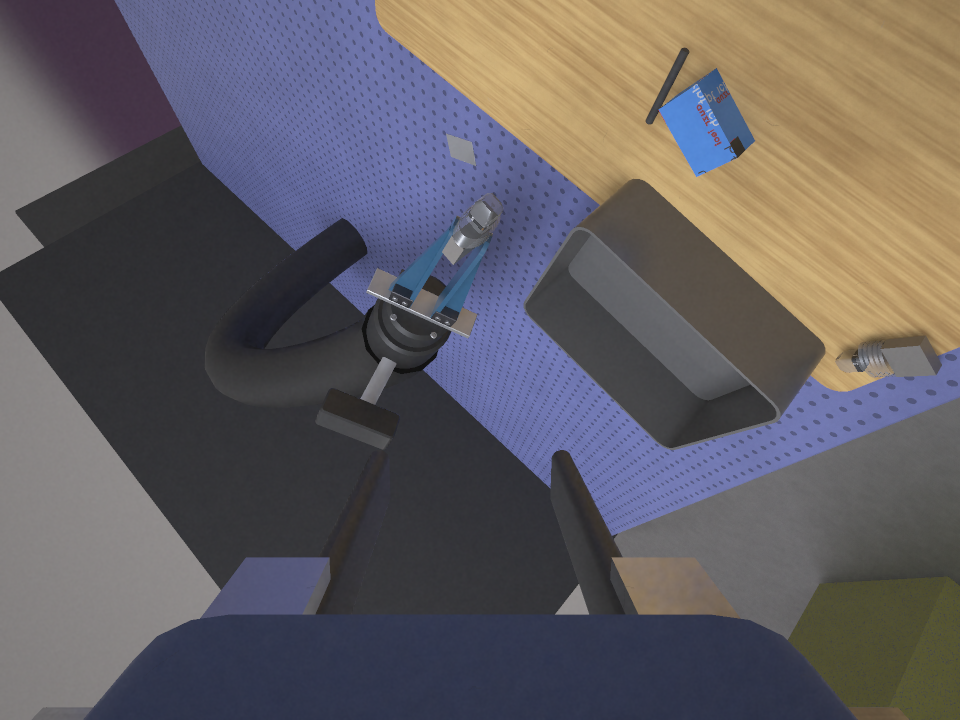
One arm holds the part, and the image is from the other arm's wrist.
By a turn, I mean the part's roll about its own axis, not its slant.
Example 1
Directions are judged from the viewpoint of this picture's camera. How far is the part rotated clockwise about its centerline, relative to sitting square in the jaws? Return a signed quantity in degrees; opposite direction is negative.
26.4

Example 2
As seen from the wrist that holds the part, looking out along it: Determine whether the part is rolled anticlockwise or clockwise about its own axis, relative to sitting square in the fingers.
Anticlockwise

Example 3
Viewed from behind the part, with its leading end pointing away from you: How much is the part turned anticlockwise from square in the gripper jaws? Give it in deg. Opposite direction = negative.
26.4

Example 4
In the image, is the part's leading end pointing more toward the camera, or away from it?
Toward
